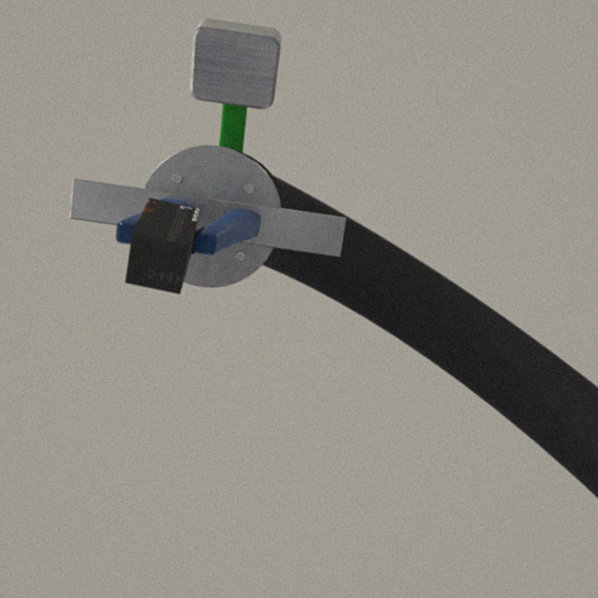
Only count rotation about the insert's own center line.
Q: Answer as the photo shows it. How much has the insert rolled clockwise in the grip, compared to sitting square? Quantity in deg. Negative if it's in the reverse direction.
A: 6
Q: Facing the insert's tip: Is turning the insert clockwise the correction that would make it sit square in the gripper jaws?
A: no
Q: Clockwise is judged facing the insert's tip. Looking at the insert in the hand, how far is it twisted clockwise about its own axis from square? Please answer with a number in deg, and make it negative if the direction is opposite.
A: 6
